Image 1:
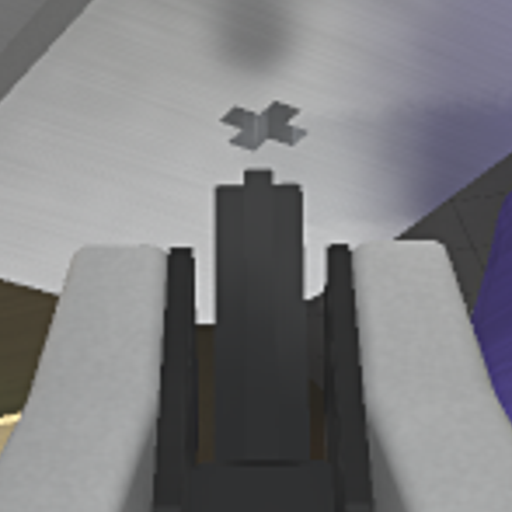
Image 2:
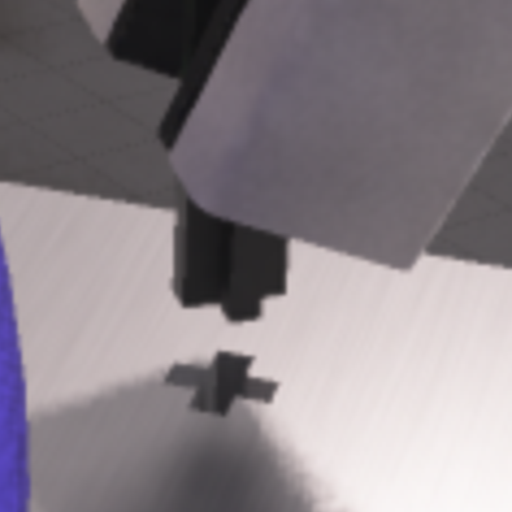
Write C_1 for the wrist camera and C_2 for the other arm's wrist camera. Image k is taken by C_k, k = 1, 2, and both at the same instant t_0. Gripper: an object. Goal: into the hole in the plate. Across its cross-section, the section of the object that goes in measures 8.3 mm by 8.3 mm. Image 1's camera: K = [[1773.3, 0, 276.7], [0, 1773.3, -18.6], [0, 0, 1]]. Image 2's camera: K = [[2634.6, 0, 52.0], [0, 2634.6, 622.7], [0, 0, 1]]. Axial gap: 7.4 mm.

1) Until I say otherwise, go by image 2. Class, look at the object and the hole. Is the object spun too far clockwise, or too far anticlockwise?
anticlockwise
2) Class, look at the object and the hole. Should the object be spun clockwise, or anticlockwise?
clockwise
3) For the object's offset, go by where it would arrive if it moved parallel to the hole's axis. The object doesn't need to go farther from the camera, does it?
No, it doesn't.
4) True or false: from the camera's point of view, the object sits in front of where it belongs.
False
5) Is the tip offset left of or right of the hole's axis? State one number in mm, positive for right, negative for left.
0.1
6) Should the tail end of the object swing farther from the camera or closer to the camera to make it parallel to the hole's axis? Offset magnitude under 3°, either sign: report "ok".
ok
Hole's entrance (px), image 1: (264, 126)
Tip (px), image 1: (258, 189)
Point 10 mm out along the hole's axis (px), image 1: (265, 214)
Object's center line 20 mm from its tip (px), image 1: (261, 382)
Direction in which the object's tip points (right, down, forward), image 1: [-0.02, -0.78, 0.62]
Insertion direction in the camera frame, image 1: [-0.02, -0.79, 0.62]
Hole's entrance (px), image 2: (221, 382)
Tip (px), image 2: (228, 296)
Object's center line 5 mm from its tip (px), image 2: (231, 240)
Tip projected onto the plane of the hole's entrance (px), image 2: (224, 377)
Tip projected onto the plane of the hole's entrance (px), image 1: (257, 124)
